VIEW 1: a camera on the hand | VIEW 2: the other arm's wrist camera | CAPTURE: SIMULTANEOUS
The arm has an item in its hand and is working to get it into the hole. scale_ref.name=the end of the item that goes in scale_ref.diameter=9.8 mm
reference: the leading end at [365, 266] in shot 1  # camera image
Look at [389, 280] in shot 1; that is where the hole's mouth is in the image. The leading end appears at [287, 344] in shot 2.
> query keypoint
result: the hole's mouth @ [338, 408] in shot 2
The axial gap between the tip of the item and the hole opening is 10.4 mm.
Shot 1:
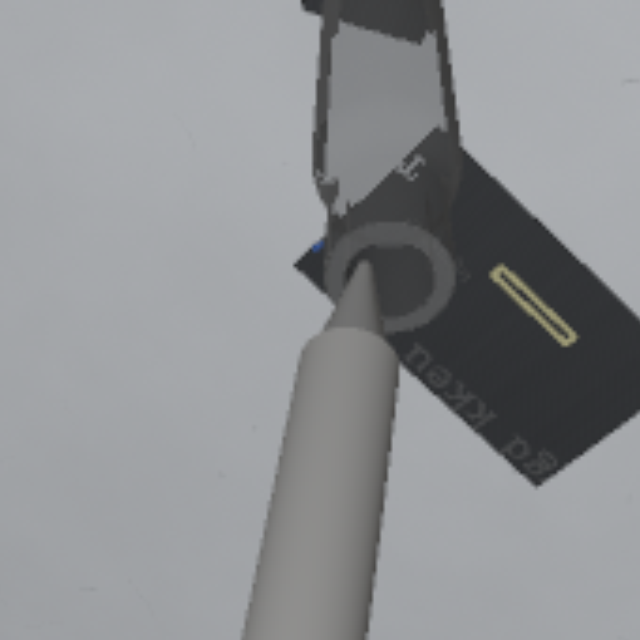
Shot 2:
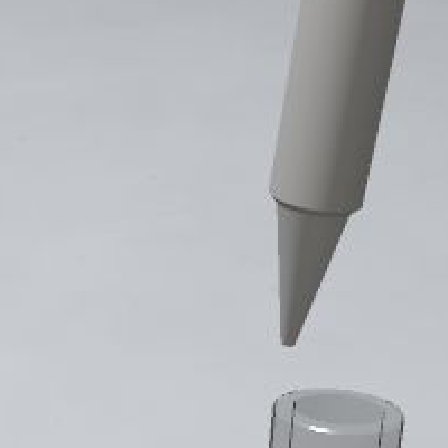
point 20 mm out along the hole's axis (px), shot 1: [391, 363]
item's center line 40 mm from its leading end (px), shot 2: [345, 37]
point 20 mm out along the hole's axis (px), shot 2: [354, 270]
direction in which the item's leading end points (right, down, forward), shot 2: [-0.13, 0.86, 0.50]
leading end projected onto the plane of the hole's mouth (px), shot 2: [280, 415]
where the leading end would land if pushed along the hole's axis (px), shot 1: [365, 226]
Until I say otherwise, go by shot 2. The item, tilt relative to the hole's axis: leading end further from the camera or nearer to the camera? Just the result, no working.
further
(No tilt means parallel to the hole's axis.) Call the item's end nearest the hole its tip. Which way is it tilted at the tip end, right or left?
left
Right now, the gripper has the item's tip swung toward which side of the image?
Left
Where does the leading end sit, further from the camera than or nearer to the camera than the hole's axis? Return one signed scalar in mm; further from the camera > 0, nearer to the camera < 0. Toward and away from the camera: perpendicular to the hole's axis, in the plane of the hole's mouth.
-5.1
